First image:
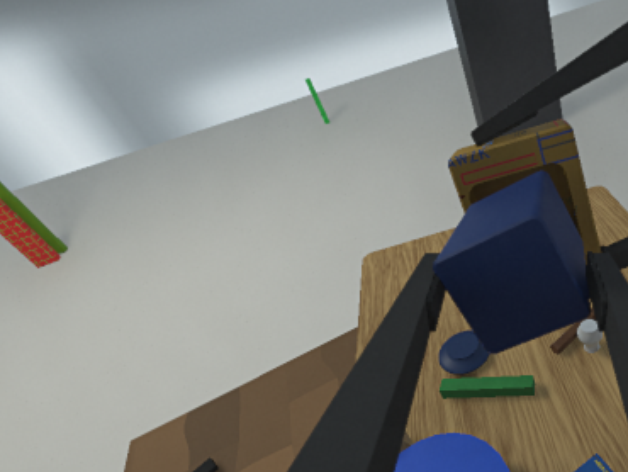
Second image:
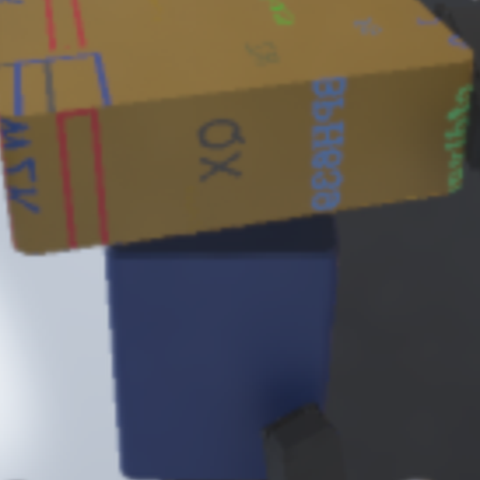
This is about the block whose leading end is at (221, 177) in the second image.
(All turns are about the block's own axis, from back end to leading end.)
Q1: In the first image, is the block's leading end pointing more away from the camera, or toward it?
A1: away
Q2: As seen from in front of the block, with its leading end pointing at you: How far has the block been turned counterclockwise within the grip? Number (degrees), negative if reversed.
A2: -28
